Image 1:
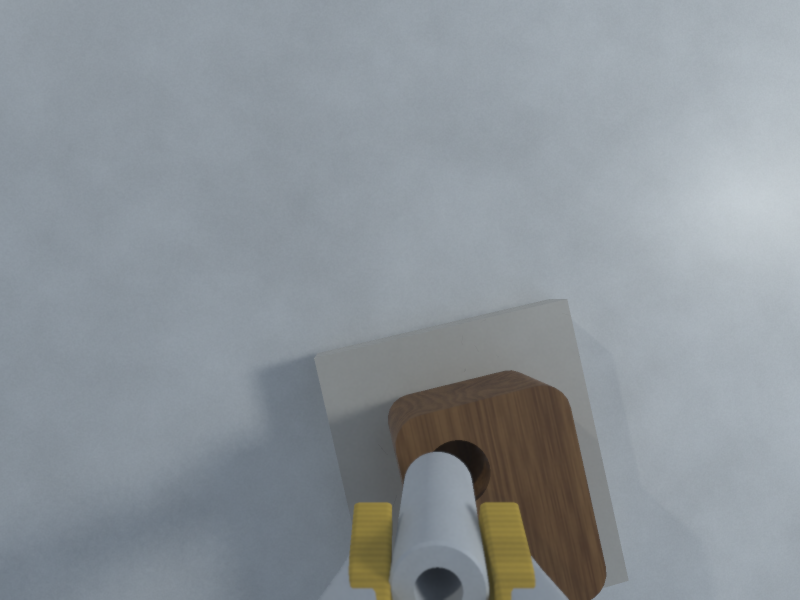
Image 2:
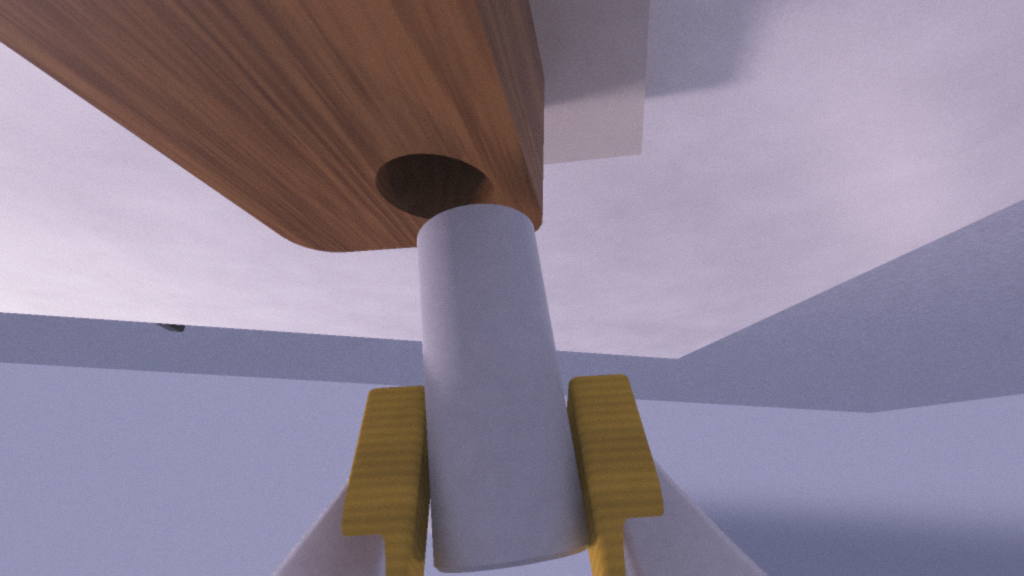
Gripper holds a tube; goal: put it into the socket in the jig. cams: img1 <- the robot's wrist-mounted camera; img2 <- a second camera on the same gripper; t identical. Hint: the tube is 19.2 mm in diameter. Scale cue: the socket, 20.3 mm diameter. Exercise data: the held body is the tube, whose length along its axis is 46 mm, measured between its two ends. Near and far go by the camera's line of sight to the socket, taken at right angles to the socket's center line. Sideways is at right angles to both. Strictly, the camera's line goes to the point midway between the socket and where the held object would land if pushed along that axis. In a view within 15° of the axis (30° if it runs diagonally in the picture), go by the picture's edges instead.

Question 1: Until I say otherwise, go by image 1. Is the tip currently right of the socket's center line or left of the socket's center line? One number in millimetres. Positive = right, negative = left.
-6.6
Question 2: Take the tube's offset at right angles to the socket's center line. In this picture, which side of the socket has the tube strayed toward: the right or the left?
It has strayed toward the left.
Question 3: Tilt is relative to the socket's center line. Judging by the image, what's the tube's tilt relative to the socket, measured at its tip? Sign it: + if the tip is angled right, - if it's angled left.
10°
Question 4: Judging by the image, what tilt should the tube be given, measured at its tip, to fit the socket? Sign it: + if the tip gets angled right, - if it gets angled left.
-10°
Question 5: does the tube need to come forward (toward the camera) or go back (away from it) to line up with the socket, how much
back, 3.6 mm
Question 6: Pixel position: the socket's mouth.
(457, 473)
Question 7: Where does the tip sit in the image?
(438, 485)
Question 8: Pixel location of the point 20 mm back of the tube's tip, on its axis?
(438, 521)
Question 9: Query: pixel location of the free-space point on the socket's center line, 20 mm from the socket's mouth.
(473, 500)
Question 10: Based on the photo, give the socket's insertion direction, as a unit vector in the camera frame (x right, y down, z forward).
[-0.09, 0.00, 1.00]
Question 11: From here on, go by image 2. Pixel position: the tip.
(476, 239)
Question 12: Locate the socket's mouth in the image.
(436, 191)
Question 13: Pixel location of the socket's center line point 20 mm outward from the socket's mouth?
(423, 300)
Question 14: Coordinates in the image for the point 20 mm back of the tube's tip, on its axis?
(490, 355)
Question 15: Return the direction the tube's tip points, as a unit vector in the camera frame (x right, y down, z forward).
[-0.13, -0.90, 0.43]
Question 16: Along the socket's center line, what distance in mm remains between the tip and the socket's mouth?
8.9 mm
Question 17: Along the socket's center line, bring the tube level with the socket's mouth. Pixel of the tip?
(479, 192)
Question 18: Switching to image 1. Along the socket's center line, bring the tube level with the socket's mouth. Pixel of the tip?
(433, 474)
